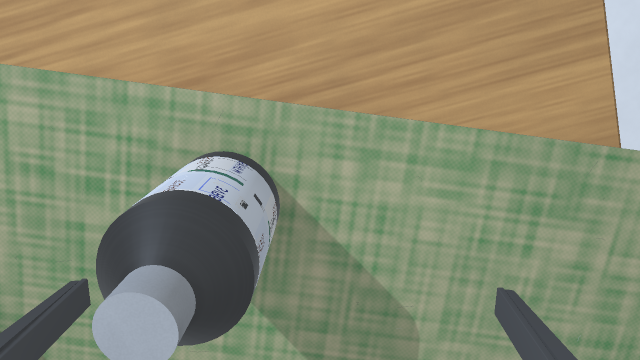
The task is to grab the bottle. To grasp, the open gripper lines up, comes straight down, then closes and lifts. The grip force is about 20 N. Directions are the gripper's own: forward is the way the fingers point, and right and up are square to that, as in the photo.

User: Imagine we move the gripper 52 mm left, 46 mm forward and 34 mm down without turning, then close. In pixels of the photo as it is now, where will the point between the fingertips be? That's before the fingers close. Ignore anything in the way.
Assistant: [159, 315]

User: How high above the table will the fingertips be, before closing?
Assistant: 114 mm

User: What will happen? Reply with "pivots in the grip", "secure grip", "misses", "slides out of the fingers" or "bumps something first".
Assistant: secure grip

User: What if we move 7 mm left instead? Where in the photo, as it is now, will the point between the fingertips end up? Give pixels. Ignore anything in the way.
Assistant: [261, 295]

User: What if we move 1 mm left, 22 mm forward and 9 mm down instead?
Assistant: [294, 288]

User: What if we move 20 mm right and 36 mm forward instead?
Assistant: [363, 242]

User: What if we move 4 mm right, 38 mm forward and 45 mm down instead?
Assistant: [313, 359]

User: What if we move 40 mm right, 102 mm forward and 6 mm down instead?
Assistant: [396, 200]

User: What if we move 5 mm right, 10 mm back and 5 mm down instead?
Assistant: [307, 335]
